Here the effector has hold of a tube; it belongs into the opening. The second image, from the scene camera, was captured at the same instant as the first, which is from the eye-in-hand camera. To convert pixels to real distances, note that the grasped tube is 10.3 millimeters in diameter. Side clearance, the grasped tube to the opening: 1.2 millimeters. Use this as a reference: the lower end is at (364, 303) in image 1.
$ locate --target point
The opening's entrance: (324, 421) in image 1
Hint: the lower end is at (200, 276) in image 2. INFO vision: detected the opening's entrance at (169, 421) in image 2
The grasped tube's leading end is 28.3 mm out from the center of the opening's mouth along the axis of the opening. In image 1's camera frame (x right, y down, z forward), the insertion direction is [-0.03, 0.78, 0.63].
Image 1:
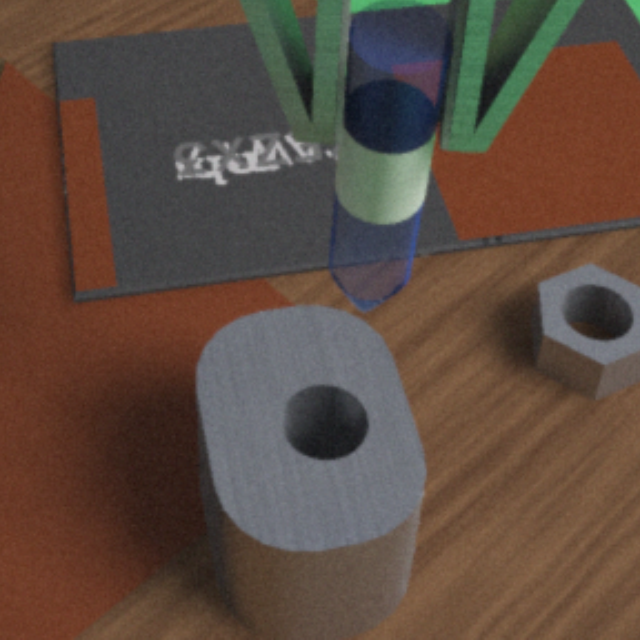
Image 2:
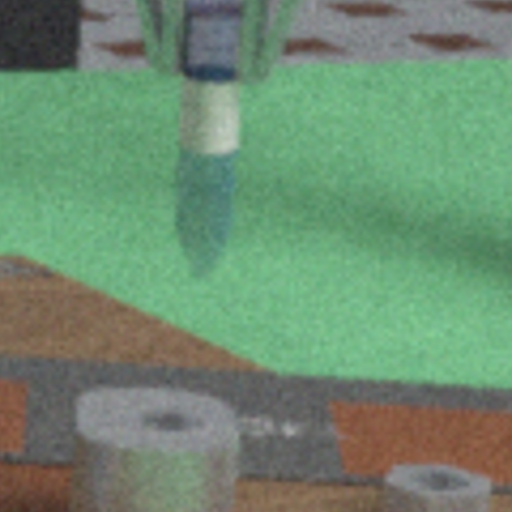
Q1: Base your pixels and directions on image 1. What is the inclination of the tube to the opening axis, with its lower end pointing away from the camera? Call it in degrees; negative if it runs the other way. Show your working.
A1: If it were straight, the tube would be seen about 40° from end-on
It's seen about 31° from end-on
Its top leans 40 - 31 = 9° toward the camera, so its lower end points away from the camera
Answer: 9

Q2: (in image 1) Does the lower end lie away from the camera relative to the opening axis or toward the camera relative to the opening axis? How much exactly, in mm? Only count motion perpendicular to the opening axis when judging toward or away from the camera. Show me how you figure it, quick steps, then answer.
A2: Image 1: lower end at (364, 303), opening at (324, 421)
Image 2: lower end at (200, 276), opening at (169, 421)
Let g be the gap along the axis, d the offset away from image 1's camera, and s the offset to the right in image 1
s ≈ 4.1 mm
In image 1 it looks 15.1 mm out along the axis: 0.57 g + 0.82 d - 0.02 s = 15.1
In image 2 it looks 26.6 mm out along the axis: 0.96 g + 0.27 d - 0.07 s = 26.6
Solving: g = 28.3 mm, d = -1.2 mm
Answer: 1.2 mm toward

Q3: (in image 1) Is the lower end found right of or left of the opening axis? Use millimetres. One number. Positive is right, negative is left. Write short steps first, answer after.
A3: Lower end at (364, 303), opening at (324, 421)
Gap along the axis ≈ 28.3 mm
Pushed straight in, it lands at (352, 431)
Its miss has a component of 28.5 px right
Scale that way ≈ 6.99 px/mm
Offset = 28.5 / 6.99 = 4.1 mm
Answer: 4.1

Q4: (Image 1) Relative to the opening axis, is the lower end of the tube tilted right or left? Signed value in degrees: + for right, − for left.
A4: -1
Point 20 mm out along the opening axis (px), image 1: (331, 333)
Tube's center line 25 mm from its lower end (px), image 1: (379, 189)
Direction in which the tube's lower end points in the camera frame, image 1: [-0.03, 0.67, 0.74]
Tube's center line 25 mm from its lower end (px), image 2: (207, 146)
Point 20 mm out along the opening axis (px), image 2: (177, 316)
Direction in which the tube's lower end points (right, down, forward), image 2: [-0.04, 0.86, 0.51]
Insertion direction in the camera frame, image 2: [-0.07, 0.93, 0.37]
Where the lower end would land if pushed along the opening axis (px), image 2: (188, 426)

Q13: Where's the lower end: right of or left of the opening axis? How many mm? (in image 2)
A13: 3.6 mm right

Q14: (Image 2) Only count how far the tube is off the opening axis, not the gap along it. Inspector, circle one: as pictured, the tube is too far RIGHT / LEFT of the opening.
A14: Right

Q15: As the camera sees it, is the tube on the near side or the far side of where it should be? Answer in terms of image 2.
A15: the near side

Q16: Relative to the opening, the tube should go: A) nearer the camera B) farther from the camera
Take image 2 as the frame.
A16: B
